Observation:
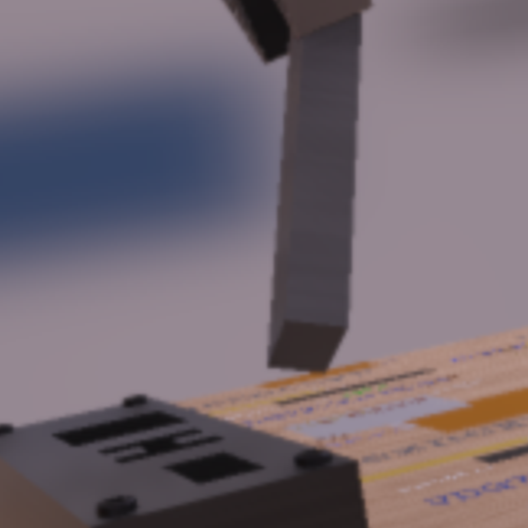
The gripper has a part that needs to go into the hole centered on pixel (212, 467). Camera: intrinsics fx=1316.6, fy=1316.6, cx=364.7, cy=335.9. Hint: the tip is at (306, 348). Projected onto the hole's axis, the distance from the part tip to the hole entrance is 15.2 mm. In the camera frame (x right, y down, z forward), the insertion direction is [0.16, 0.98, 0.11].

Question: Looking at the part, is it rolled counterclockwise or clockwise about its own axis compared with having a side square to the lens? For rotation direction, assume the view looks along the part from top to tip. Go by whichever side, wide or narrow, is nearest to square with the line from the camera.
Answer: Counterclockwise
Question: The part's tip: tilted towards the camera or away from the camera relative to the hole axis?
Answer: Towards
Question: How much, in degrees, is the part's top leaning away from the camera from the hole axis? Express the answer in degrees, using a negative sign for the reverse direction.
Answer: 30
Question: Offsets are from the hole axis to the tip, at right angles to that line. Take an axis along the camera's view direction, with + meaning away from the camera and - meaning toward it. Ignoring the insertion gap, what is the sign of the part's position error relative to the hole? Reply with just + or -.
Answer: +
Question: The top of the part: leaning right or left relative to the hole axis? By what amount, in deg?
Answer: Right, 13°
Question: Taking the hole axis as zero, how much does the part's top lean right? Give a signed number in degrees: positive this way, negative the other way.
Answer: 13
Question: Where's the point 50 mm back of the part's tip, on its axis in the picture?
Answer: (319, 119)
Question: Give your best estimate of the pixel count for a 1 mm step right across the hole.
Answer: 5.9
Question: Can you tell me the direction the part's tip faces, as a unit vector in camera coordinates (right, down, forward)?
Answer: [-0.03, 0.91, -0.41]
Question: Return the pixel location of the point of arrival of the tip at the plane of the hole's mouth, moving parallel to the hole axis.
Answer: (319, 428)
